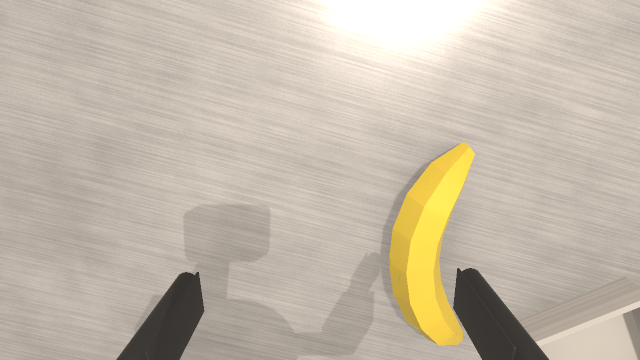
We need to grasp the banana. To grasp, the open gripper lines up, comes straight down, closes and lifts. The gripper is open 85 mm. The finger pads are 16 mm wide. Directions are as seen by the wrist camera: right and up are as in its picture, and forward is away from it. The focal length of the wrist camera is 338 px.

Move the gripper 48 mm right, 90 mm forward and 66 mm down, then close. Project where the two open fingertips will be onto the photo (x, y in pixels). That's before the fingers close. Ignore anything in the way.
(333, 351) and (475, 349)

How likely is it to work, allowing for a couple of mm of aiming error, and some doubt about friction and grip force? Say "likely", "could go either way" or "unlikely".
unlikely

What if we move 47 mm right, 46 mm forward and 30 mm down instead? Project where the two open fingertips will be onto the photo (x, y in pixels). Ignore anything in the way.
(334, 323) and (515, 321)

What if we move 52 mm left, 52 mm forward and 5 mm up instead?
(133, 246) and (305, 243)

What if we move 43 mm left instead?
(73, 291) and (325, 288)

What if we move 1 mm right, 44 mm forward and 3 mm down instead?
(236, 266) and (418, 264)
